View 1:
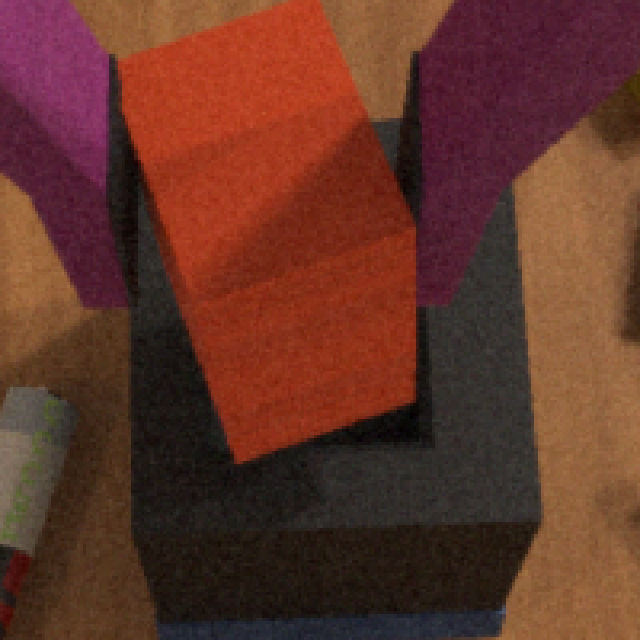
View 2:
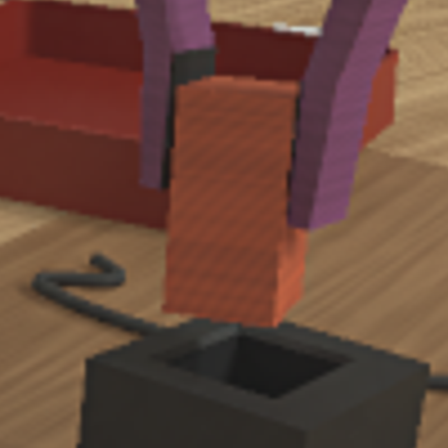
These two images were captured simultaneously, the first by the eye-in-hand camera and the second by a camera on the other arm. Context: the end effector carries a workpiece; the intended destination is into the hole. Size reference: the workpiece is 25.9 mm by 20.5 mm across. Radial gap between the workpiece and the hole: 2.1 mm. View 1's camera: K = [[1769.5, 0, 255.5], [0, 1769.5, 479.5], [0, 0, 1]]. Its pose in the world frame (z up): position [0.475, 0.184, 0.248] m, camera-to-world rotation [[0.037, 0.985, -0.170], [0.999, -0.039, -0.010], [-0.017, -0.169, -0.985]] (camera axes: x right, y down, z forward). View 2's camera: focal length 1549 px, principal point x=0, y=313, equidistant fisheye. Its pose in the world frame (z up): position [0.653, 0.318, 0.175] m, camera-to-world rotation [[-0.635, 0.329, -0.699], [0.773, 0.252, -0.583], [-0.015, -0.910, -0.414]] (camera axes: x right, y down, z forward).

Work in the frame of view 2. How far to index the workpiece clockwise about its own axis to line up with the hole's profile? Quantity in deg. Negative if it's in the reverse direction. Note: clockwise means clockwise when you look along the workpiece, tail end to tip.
17
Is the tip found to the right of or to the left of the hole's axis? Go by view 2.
left
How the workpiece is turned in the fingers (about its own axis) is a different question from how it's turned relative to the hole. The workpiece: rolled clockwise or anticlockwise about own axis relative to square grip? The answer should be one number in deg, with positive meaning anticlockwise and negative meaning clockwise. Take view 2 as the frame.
19
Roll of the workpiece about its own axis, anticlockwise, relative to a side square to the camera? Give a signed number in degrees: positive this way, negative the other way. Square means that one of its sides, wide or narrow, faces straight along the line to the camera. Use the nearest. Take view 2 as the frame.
-12
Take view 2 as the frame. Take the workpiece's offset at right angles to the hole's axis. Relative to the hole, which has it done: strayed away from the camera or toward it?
toward
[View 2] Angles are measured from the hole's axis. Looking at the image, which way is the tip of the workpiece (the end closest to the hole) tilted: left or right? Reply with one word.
right
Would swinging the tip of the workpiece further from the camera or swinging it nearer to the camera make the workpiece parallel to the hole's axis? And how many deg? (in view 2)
3° further
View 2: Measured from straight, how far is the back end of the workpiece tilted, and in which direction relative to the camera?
3°, away from the camera
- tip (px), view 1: x=286, y=329
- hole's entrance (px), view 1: x=308, y=321
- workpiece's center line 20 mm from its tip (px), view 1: x=273, y=248
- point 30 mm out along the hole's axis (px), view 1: x=310, y=203
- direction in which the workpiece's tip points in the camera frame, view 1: [0.08, 0.33, 0.94]
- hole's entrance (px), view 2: x=254, y=358
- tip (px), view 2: x=234, y=304
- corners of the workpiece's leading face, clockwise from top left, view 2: x=161, y=312, x=198, y=282, x=301, y=296, x=273, y=328
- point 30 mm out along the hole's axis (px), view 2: x=275, y=204
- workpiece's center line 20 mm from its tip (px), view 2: x=242, y=198
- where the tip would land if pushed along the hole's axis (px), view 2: x=226, y=361
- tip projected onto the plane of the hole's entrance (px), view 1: x=286, y=367
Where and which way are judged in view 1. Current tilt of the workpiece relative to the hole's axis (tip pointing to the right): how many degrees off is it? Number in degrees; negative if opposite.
3
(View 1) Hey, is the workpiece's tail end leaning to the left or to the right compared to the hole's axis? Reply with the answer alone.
left
